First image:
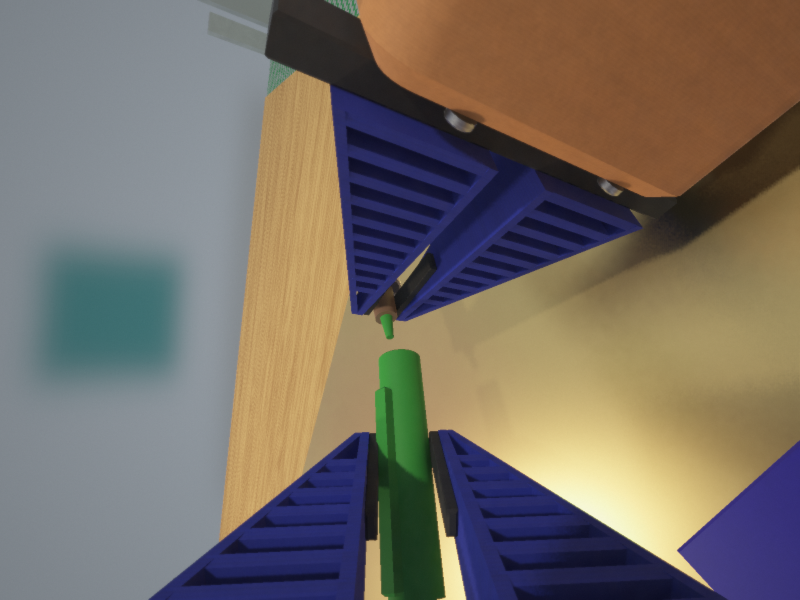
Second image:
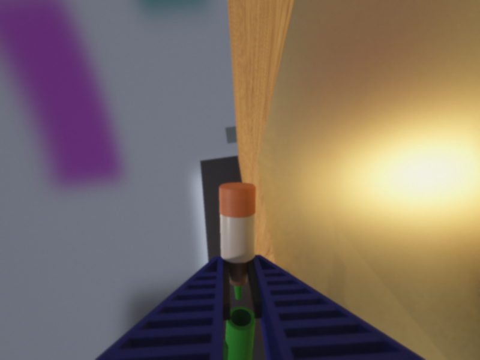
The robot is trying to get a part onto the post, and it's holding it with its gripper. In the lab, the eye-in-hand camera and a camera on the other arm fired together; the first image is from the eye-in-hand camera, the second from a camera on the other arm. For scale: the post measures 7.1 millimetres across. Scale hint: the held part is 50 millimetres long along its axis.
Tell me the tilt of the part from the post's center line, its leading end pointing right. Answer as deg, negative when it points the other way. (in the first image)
6
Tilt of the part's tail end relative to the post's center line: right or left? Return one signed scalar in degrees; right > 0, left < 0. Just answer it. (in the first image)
-6
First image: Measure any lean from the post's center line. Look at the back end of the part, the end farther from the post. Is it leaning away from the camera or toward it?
Away
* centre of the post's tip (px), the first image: (390, 337)
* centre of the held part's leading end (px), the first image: (399, 358)
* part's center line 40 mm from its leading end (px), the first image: (412, 538)
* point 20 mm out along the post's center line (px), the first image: (403, 405)
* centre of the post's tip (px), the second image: (238, 297)
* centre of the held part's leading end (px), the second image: (241, 317)
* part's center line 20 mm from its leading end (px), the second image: (238, 358)
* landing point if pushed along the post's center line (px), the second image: (240, 299)
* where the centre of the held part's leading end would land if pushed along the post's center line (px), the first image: (394, 335)
